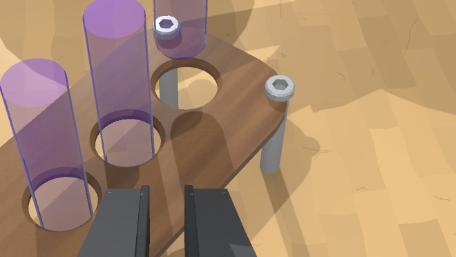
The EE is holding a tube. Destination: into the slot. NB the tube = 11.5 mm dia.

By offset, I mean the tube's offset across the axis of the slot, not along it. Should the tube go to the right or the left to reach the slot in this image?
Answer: The right
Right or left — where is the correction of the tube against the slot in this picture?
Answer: Right
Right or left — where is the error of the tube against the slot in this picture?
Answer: Left
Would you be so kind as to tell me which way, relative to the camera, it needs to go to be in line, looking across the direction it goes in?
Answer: Toward the camera
